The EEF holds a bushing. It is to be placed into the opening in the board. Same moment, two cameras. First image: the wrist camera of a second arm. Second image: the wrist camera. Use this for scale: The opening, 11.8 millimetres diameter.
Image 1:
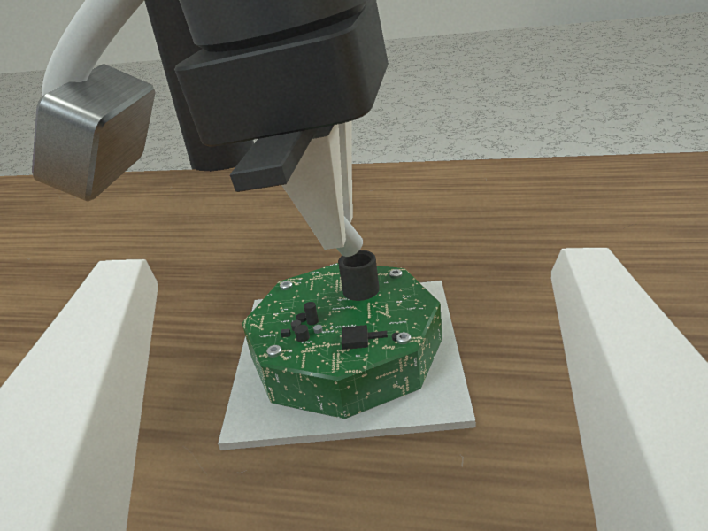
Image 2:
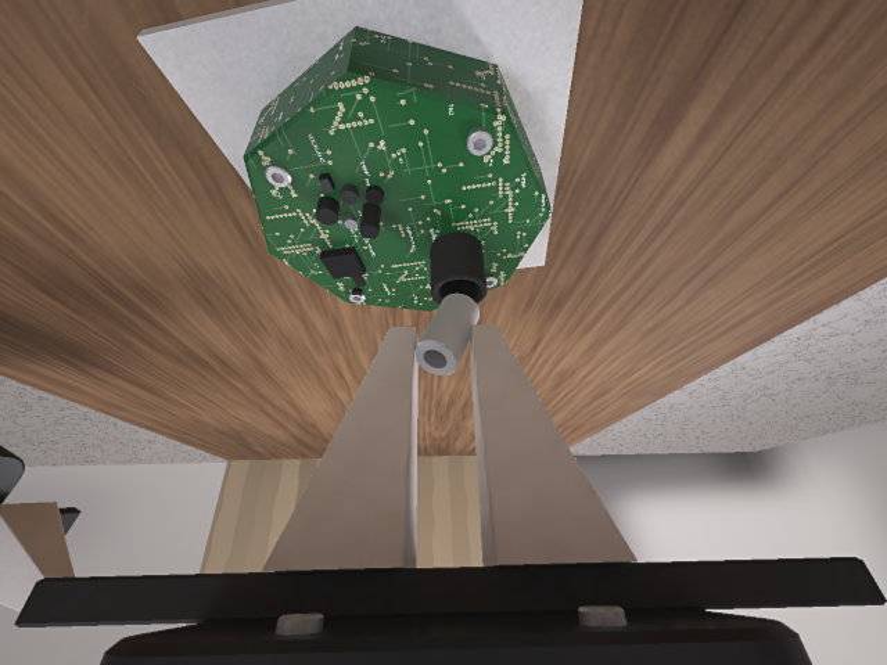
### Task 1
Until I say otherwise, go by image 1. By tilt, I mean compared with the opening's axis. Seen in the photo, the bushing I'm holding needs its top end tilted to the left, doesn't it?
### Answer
No
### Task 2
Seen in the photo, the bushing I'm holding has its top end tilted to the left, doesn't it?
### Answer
Yes
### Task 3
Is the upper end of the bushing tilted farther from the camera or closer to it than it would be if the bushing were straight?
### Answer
closer
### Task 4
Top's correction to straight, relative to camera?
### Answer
18° away from the camera.
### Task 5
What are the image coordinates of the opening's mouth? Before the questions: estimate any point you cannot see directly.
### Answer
(356, 258)
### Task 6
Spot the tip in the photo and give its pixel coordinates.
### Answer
(351, 245)
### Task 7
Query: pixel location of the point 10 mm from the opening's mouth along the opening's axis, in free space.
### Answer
(353, 238)
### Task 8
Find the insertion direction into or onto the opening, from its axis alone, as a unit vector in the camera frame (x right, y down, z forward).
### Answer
[0.12, 0.85, 0.51]
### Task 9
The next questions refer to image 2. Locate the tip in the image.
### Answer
(460, 310)
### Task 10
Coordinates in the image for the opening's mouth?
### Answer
(459, 294)
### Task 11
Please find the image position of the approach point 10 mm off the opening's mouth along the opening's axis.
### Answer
(460, 324)
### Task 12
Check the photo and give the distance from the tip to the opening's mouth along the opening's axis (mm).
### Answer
6.4
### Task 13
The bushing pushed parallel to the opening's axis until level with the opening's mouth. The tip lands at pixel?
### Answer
(458, 291)
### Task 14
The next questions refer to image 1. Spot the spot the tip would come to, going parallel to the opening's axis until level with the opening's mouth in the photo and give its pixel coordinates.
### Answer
(353, 258)
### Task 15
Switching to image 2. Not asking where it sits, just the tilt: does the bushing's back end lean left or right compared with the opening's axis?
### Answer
left
